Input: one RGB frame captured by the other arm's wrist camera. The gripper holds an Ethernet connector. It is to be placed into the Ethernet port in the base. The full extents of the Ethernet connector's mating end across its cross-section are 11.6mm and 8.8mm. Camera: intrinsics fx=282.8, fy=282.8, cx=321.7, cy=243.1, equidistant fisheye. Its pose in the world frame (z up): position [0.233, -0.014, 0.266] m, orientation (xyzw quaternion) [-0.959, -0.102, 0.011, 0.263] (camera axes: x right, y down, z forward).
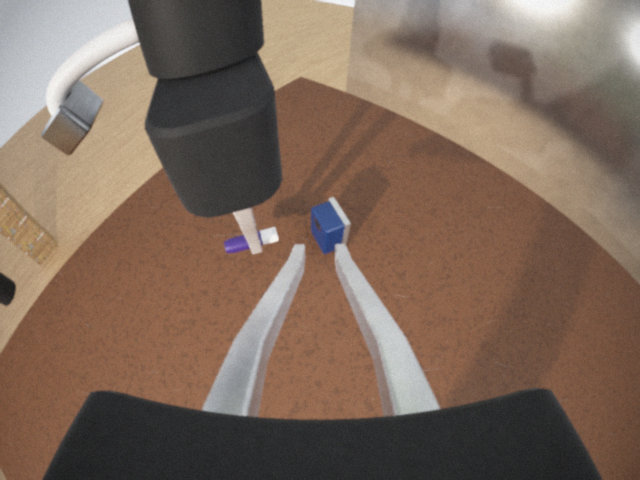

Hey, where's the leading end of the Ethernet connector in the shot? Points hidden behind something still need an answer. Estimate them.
(276, 233)

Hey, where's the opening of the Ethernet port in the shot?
(317, 224)

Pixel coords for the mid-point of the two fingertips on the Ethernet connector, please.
(254, 240)

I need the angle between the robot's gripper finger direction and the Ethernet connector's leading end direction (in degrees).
90.0

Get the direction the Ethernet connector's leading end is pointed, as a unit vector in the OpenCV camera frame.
[0.95, -0.25, 0.19]

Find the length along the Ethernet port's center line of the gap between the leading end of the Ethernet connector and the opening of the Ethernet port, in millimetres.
39.8

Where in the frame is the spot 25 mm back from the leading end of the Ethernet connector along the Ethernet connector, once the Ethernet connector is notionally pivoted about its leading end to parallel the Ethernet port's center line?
(252, 243)

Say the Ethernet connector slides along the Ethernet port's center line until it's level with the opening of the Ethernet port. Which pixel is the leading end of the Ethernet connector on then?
(314, 219)

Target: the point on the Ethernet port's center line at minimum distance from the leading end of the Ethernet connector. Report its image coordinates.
(279, 238)

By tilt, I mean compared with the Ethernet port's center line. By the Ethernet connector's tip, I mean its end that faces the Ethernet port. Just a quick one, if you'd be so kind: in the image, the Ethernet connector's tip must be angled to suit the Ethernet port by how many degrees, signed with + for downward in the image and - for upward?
-6.3°

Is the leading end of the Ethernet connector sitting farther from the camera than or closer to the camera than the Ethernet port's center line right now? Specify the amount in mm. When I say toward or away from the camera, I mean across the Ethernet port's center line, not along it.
Hard to tell from this view: probably between 1.0 mm farther and 17.0 mm farther. I'd look again from closer, or from another side.

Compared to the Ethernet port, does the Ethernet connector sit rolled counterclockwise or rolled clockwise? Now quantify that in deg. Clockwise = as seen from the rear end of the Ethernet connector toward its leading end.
Unclear from this view: somewhere between 12.0 deg clockwise and 26.0 deg counterclockwise. A closer look or another angle would help.

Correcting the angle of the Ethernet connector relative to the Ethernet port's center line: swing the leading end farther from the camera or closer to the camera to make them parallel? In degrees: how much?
3.7 deg farther

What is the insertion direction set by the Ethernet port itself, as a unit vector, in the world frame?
[0.79, 0.61, 0.00]

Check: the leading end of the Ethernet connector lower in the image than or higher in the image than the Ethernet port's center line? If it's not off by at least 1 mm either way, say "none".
higher

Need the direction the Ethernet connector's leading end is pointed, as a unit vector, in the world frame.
[0.87, 0.50, 0.00]

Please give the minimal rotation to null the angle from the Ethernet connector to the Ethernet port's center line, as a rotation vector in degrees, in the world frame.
[0, 0, 7]
